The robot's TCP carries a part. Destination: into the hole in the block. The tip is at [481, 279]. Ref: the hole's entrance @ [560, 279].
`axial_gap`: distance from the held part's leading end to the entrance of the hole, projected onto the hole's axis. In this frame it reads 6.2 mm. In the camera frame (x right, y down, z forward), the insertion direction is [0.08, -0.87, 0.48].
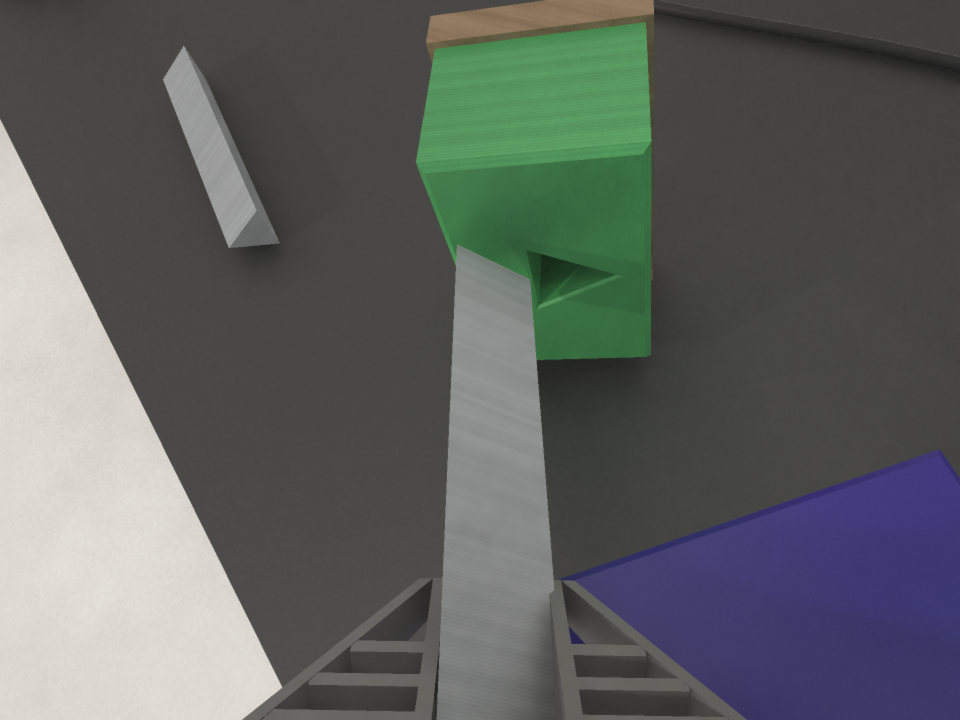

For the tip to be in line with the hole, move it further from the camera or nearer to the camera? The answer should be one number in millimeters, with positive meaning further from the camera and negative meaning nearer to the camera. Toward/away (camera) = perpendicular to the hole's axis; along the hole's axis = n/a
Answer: 7.5
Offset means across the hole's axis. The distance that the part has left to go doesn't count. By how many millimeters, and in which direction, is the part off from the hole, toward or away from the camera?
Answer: 7.5 mm toward the camera
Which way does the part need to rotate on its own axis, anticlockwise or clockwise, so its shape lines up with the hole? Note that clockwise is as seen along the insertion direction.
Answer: Anticlockwise
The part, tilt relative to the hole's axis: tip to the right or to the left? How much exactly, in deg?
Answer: Left, 5°
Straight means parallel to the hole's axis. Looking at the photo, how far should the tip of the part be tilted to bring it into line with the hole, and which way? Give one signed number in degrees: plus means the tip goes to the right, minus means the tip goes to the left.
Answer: 5°
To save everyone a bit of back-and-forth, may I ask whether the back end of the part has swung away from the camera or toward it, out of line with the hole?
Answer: Toward
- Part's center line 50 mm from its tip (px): [481, 534]
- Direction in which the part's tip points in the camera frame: [0.00, -0.70, 0.72]
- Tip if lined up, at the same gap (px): [559, 308]
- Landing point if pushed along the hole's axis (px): [484, 250]
